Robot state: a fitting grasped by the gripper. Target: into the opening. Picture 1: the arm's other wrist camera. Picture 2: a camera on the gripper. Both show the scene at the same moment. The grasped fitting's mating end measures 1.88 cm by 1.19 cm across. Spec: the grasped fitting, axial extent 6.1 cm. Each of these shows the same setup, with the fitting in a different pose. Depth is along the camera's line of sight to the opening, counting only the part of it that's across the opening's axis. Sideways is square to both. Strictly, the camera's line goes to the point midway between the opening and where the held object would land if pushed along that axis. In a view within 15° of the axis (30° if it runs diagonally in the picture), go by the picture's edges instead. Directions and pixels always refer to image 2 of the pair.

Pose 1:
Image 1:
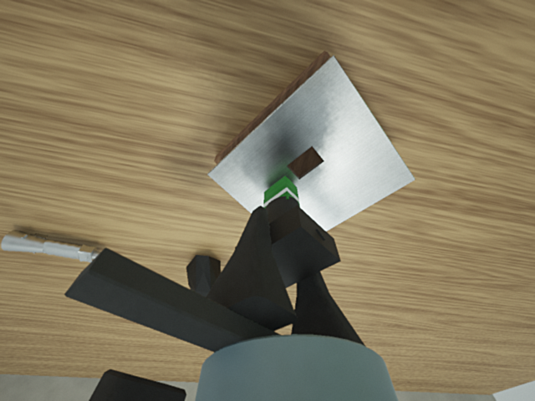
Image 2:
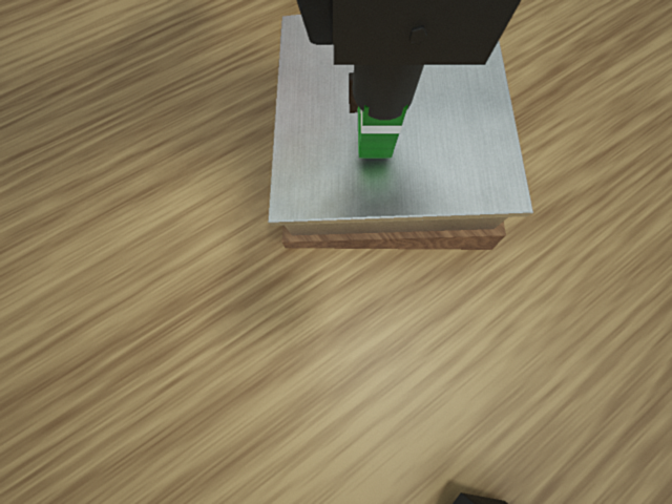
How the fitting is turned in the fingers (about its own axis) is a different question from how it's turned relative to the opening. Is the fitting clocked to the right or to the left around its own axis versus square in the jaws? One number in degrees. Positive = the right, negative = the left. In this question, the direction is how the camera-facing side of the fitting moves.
0.0

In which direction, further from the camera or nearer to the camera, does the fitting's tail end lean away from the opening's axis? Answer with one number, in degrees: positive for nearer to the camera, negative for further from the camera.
0.0
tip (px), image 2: (373, 136)
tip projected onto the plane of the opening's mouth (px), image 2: (373, 140)
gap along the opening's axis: 2.5 mm

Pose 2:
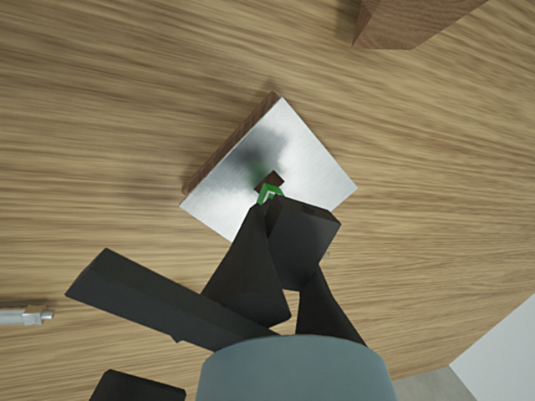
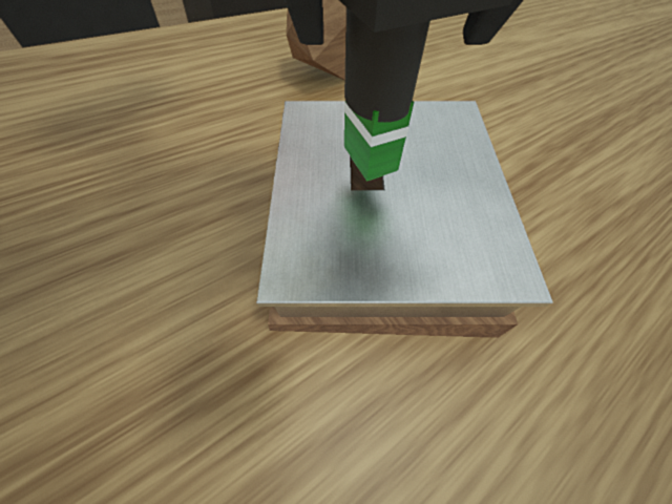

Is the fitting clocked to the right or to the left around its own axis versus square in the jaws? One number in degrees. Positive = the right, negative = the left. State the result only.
+23.2

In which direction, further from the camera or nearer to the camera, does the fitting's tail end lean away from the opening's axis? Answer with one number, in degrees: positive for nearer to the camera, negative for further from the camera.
-2.5
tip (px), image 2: (370, 159)
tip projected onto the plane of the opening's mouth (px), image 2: (367, 181)
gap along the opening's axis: 11.0 mm

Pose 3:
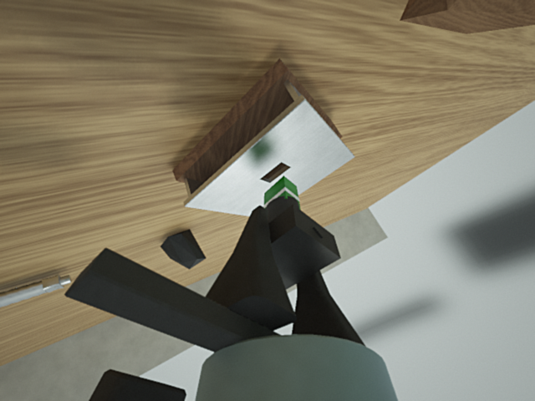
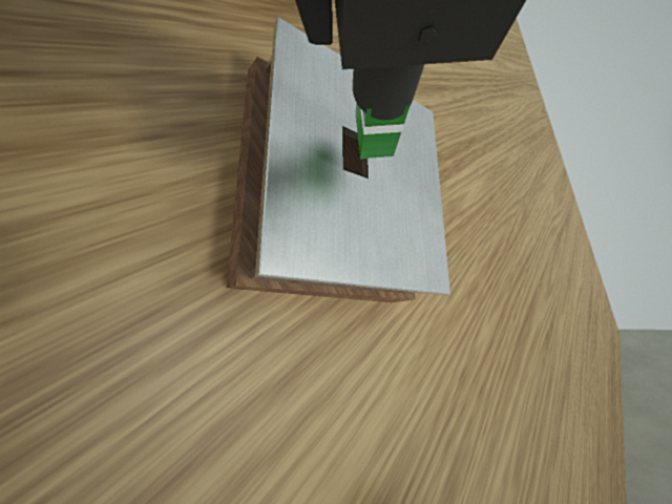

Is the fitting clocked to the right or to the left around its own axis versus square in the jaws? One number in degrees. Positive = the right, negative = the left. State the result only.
+4.7

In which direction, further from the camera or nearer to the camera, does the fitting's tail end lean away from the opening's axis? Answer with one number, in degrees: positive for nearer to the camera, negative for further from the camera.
+23.7
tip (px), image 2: (373, 136)
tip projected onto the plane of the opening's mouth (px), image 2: (352, 153)
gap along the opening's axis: 13.0 mm

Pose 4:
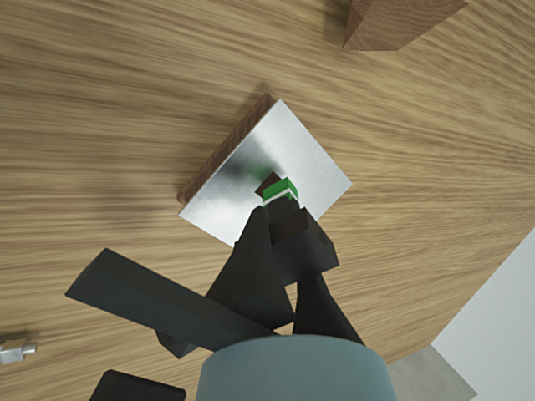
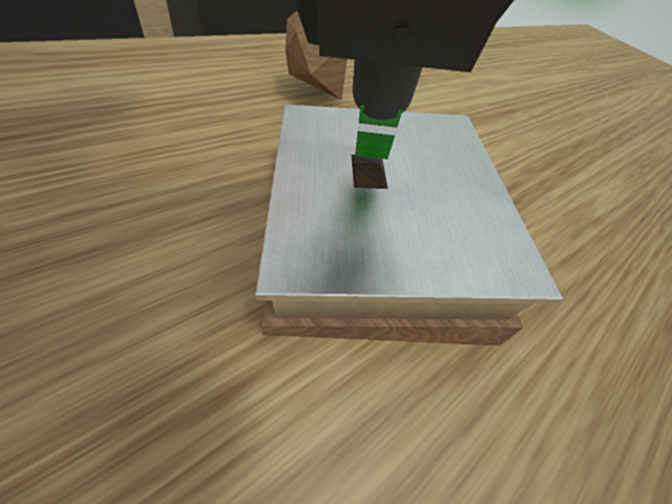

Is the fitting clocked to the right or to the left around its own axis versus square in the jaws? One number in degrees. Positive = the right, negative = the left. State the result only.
-7.9

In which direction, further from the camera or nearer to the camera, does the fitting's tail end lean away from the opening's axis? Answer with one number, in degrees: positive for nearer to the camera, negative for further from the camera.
+20.2
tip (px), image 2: (373, 136)
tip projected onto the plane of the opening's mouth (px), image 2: (368, 163)
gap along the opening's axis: 11.9 mm

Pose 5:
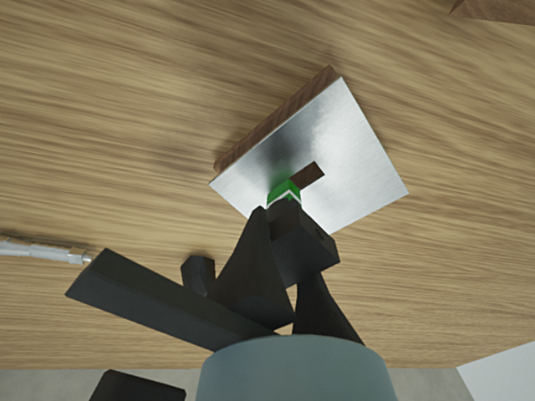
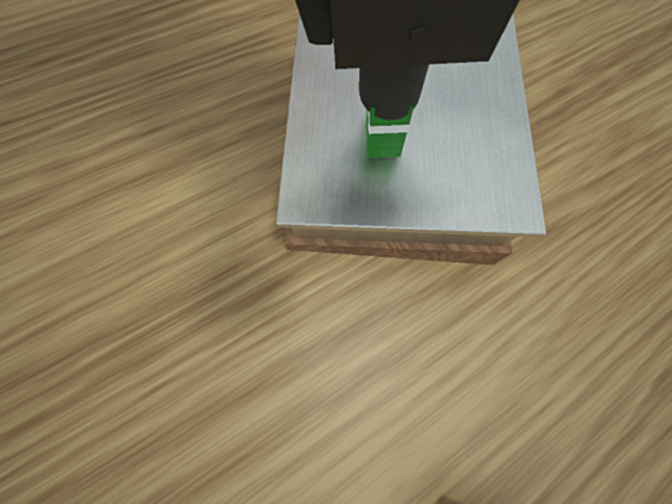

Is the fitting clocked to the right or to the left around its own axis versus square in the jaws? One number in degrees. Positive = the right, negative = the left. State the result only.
0.0

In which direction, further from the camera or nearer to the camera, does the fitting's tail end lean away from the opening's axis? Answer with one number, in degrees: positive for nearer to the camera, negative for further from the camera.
+0.5
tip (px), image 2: (382, 136)
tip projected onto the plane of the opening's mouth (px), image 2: (382, 136)
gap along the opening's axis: 0.4 mm
